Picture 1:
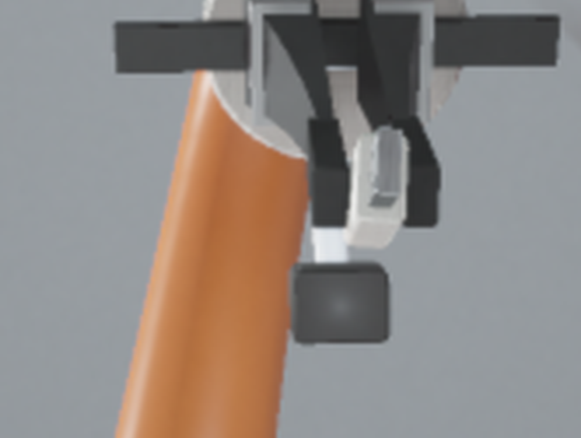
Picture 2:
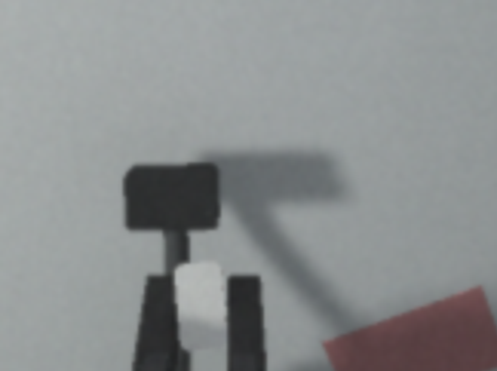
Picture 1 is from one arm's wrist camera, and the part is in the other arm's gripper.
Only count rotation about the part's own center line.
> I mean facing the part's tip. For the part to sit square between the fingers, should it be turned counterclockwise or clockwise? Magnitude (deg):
6° counterclockwise
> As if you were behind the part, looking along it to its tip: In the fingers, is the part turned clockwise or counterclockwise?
Counterclockwise
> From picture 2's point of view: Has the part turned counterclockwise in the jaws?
Yes
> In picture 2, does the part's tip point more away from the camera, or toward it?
Away
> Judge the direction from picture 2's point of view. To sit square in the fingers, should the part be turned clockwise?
Yes
